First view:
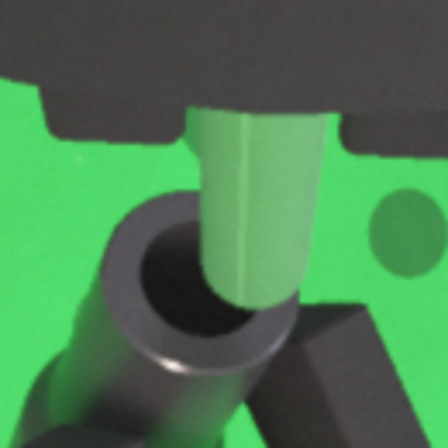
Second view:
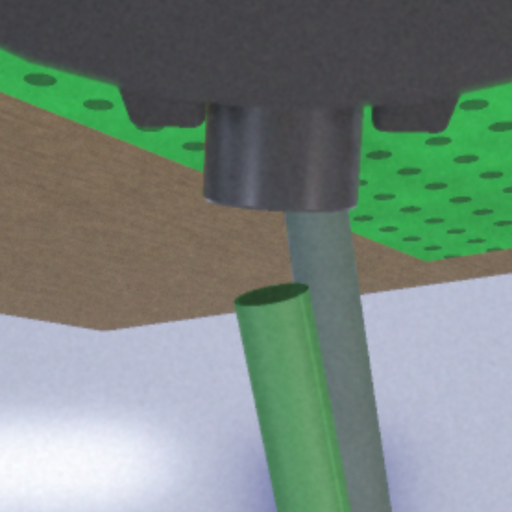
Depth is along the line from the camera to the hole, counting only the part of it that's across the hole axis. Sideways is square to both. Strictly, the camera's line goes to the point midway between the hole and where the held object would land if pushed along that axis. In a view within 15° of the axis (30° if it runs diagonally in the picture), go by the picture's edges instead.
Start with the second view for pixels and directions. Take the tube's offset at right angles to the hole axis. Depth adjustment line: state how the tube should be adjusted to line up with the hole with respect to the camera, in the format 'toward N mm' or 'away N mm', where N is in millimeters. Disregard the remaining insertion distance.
away 3.2 mm
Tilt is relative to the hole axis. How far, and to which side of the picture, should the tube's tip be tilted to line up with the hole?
14° to the right
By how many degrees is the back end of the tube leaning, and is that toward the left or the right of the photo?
14°, toward the right.
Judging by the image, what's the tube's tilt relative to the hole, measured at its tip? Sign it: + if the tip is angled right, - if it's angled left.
-14°
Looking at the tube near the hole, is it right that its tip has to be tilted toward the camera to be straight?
No
